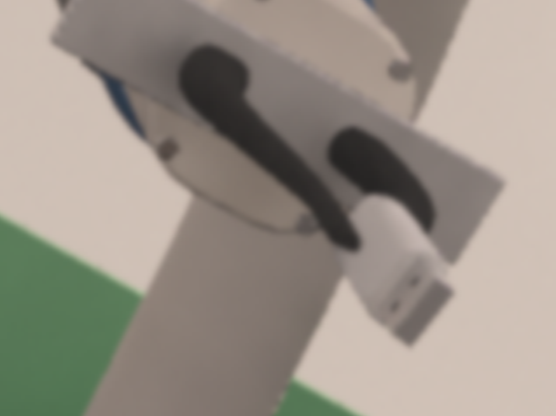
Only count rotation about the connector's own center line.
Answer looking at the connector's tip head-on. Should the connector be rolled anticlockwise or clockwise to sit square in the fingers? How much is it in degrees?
Anticlockwise, 7 degrees
